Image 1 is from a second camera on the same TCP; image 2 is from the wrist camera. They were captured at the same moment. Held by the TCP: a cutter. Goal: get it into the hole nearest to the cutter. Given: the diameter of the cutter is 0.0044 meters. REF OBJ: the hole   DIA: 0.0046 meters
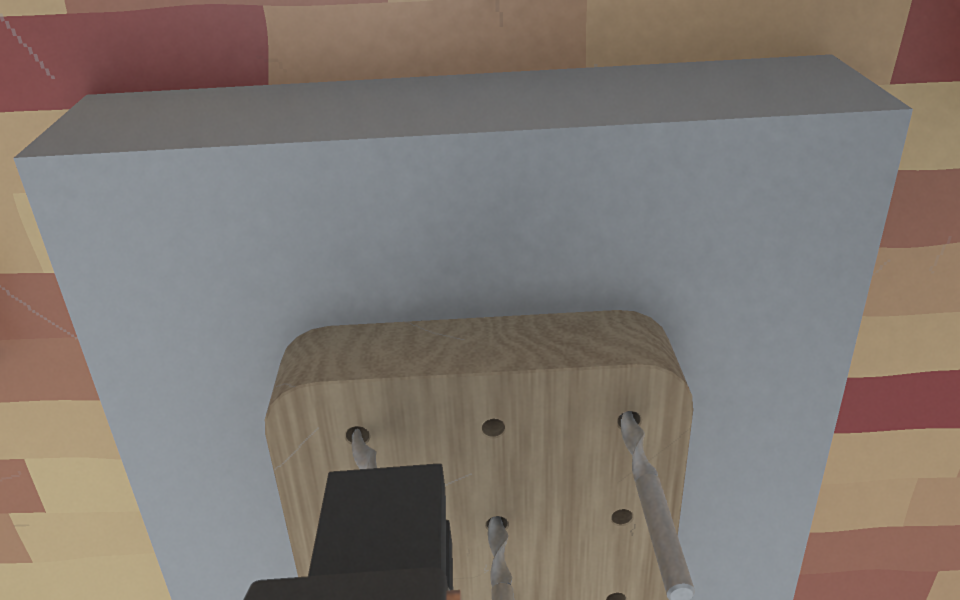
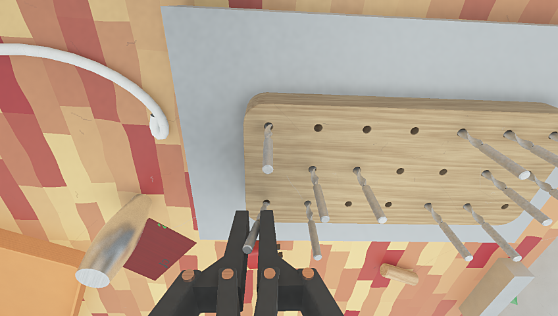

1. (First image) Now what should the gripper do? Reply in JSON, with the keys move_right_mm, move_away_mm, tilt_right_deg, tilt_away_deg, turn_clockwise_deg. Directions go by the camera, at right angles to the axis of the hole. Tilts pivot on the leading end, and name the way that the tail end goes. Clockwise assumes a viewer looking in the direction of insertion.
{"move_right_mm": 0.1, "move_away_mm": 0.0, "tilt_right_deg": -18, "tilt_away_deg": 13, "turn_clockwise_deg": 0}

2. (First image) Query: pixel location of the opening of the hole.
(357, 436)

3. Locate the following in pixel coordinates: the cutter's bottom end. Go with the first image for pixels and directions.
(356, 438)

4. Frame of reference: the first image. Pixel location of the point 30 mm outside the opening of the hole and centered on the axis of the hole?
(342, 556)

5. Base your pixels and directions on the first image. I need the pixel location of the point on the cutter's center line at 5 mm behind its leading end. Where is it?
(363, 451)

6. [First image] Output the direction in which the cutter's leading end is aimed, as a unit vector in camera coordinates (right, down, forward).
[-0.36, -0.35, 0.86]

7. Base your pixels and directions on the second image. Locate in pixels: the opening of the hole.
(266, 202)

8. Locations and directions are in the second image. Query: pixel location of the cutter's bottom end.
(266, 203)

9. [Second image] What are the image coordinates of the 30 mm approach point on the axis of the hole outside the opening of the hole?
(265, 239)

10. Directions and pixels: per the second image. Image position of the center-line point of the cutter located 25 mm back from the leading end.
(259, 220)

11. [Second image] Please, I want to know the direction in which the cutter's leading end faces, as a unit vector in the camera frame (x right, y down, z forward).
[0.10, -0.19, 0.98]

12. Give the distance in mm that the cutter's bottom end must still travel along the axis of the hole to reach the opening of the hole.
1 mm

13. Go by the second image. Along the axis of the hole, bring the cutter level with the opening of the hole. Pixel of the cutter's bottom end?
(266, 202)

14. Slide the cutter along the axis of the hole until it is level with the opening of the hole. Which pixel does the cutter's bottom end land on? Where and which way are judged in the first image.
(357, 436)
